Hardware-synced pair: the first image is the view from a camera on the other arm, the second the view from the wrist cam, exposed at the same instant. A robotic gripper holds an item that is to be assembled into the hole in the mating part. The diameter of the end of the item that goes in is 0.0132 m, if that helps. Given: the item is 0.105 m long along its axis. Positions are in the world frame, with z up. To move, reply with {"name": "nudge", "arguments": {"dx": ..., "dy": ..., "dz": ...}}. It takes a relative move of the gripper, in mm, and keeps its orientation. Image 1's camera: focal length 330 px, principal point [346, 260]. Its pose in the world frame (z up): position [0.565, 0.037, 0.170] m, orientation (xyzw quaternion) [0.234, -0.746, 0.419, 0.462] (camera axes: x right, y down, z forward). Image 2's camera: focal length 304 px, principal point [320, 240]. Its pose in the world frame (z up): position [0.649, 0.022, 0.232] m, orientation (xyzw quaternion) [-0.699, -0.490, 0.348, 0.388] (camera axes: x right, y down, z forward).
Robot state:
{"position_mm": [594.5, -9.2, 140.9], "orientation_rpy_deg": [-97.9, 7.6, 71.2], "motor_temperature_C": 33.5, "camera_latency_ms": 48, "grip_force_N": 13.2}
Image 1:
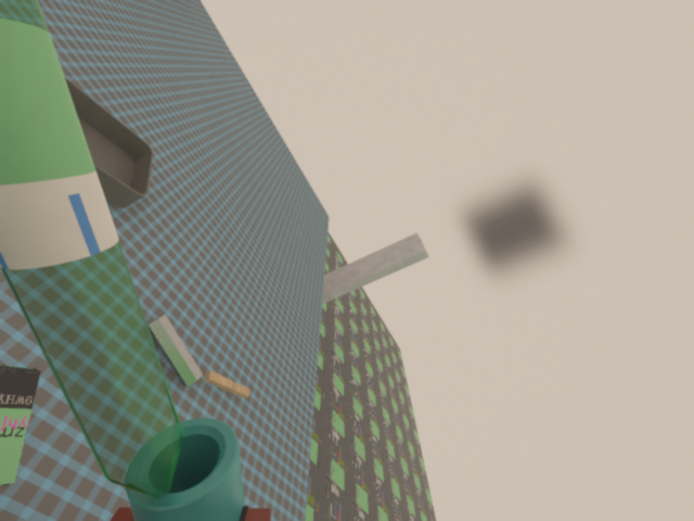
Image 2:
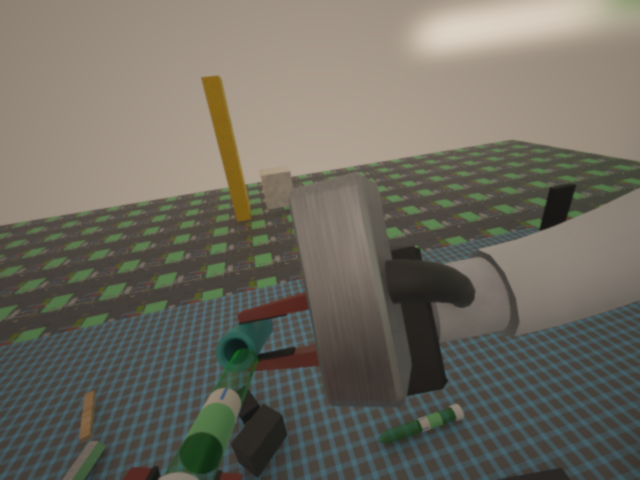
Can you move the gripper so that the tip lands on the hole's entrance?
{"name": "nudge", "arguments": {"dx": -2.4, "dy": -7.5, "dz": 0.2}}
